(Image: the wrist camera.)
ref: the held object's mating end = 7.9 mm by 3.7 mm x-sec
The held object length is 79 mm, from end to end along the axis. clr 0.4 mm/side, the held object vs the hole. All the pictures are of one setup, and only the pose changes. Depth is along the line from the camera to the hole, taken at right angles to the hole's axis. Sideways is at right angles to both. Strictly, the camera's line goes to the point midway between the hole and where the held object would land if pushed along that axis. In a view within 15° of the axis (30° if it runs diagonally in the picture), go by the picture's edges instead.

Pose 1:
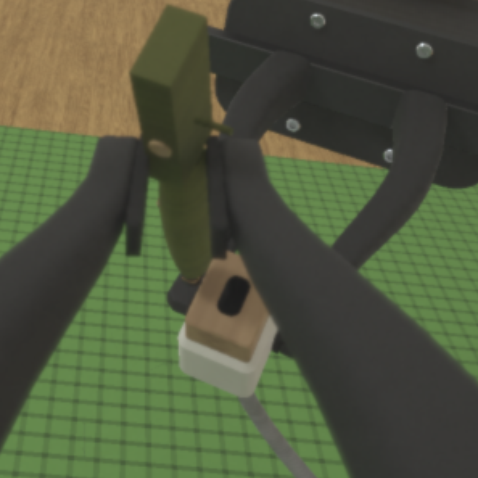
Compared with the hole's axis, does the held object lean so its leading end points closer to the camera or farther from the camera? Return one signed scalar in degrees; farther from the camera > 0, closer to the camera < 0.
+7
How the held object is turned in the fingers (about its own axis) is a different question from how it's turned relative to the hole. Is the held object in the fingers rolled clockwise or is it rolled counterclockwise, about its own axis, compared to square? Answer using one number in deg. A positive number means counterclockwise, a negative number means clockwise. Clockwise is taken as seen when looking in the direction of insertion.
-23
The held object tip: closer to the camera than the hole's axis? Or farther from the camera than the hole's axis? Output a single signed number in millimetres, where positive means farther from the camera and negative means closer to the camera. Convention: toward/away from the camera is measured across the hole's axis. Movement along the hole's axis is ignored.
+4
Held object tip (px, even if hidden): [196, 271]
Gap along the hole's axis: 3 mm

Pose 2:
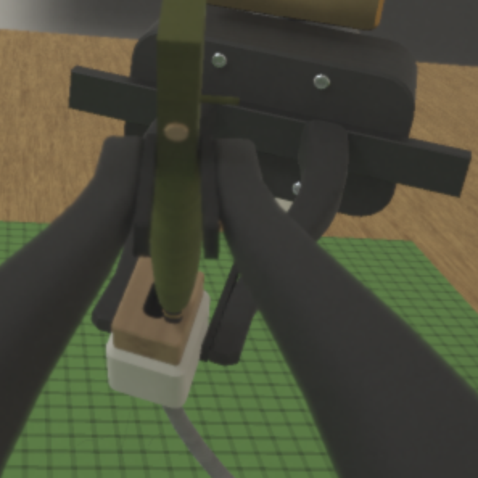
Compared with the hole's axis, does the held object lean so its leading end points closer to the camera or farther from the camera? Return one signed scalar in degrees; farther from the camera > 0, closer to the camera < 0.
+4
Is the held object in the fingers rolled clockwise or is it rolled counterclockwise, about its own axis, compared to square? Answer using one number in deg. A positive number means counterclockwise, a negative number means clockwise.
-4
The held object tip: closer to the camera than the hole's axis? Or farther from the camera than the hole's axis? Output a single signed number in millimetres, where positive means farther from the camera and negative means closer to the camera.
-4
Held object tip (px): [174, 310]
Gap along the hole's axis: 2 mm

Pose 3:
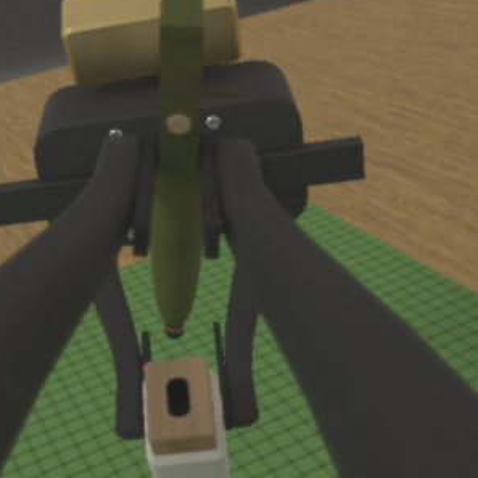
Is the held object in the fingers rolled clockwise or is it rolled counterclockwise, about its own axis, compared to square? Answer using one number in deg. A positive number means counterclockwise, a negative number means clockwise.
0
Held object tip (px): [174, 325]
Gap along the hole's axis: 29 mm

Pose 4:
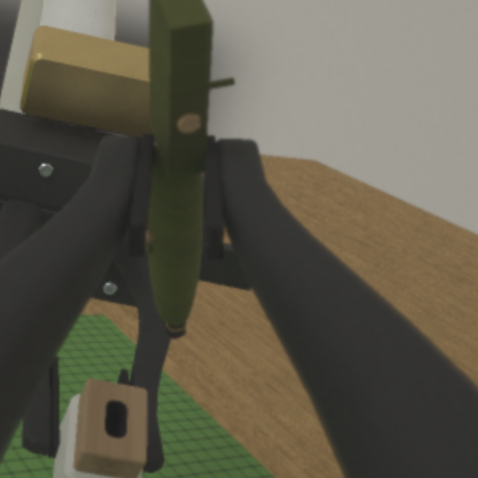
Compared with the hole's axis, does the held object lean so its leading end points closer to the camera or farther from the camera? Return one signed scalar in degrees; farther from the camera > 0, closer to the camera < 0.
+13
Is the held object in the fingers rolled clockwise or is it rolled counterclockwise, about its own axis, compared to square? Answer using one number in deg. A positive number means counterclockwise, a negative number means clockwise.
+17
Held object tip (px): [172, 325]
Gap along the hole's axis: 35 mm

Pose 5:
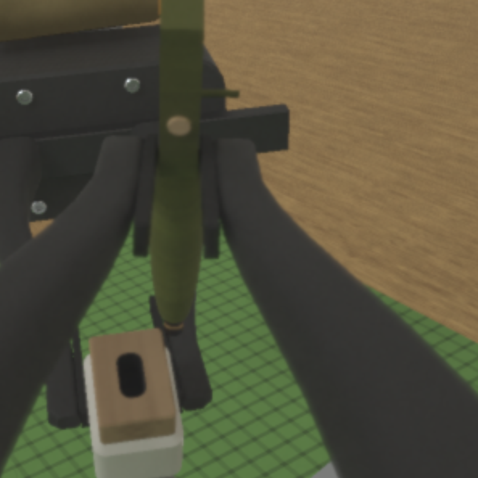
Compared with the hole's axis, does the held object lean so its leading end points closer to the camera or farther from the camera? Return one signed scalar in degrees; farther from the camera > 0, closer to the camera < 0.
0
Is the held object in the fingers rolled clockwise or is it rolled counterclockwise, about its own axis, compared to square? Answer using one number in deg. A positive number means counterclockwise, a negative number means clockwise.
0
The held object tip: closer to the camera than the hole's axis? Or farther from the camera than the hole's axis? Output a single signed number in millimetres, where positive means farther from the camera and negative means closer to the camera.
+11
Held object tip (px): [173, 322]
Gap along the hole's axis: 0 mm
